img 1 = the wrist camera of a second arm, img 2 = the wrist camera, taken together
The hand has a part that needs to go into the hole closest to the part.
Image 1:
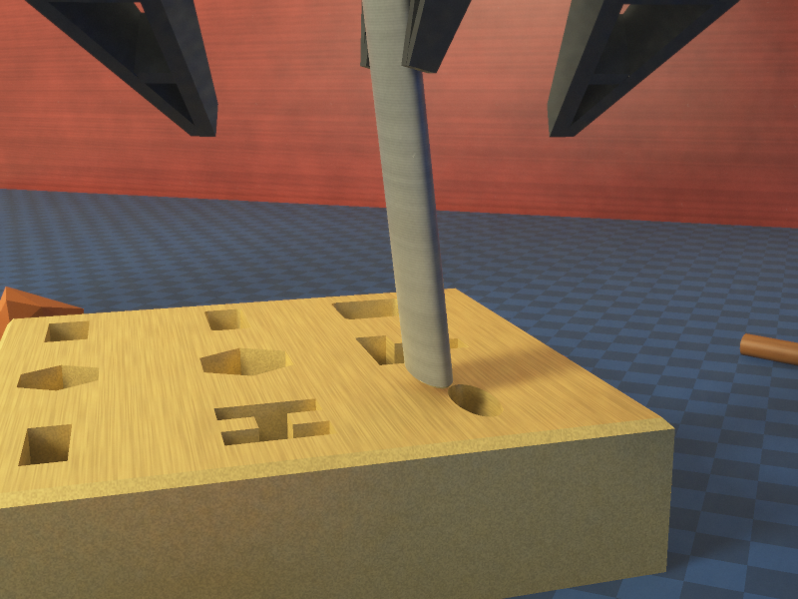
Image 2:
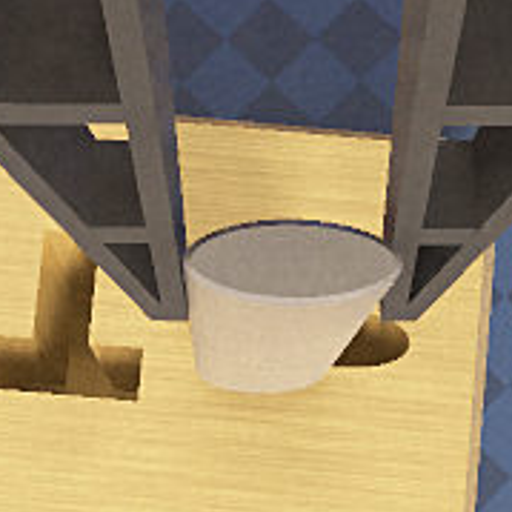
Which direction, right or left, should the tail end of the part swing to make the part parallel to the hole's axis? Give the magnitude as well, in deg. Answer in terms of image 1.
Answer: Right, 6°
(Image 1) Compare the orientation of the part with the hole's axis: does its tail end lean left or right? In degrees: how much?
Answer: Left, 6°
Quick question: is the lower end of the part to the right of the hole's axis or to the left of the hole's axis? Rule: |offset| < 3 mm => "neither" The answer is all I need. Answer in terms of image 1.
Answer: Left
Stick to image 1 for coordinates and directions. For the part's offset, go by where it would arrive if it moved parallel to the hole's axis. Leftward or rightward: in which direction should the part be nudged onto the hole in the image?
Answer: Rightward
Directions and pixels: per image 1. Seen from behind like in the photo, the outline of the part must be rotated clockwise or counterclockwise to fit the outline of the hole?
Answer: clockwise
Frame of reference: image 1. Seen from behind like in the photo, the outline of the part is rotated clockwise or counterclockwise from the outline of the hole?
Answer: counterclockwise
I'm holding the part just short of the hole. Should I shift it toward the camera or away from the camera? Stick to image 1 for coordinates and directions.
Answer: I should shift it toward the camera.
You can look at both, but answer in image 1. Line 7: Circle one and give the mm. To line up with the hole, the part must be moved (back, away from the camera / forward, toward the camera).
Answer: Forward, toward the camera, 9 mm
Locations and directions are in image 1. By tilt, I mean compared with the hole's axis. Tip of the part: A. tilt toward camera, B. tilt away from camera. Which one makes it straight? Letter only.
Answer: A
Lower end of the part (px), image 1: (428, 373)
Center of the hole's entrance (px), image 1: (474, 399)
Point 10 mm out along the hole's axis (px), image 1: (475, 353)
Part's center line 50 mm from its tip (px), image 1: (403, 142)
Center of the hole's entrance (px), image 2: (340, 337)
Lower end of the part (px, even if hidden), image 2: (261, 367)
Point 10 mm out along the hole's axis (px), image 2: (342, 319)
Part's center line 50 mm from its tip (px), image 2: (276, 318)
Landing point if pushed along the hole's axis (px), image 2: (261, 372)
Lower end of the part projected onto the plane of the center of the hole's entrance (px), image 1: (428, 386)
